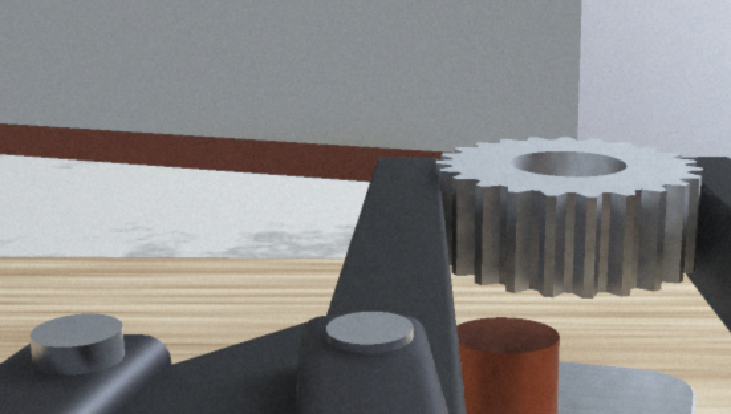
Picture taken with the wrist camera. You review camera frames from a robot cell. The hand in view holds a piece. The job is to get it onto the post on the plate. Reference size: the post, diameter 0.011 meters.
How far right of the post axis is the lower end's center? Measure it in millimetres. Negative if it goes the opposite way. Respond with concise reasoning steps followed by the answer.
Lower end at [565, 254], post at [504, 334]
Gap along the axis ≈ 8.3 mm
Pushed straight on, it lands at [562, 334]
Its miss has a component of 58.1 px right
Scale that way ≈ 10.01 px/mm
Offset = 58.1 / 10.01 = 5.8 mm
=> 5.8
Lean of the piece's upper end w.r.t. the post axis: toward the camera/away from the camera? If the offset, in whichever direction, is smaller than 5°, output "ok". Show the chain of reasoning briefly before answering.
If it were straight, the piece would be seen about 75° from end-on
It's seen about 72° from end-on
Its upper end leans 75 - 72 = 3° toward the camera, so its lower end points away from the camera
=> ok
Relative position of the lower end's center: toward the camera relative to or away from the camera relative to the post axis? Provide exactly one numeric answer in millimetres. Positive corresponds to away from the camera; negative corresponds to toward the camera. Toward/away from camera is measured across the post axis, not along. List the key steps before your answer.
Lower end at [565, 254], post at [504, 334]
Gap along the axis ≈ 8.3 mm
Pushed straight on, it lands at [562, 334]
Its miss has a component of 2.3 px away from the camera
Scale that way ≈ 3.28 px/mm
Offset = 2.3 / 3.28 = 0.7 mm
=> 0.7
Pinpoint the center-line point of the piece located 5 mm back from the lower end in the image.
[566, 205]
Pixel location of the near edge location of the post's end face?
[502, 353]
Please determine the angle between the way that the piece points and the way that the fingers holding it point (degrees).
90°
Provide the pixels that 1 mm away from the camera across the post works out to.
3.3
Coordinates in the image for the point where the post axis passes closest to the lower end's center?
[506, 254]
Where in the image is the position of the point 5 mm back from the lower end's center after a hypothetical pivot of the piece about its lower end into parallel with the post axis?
[566, 204]
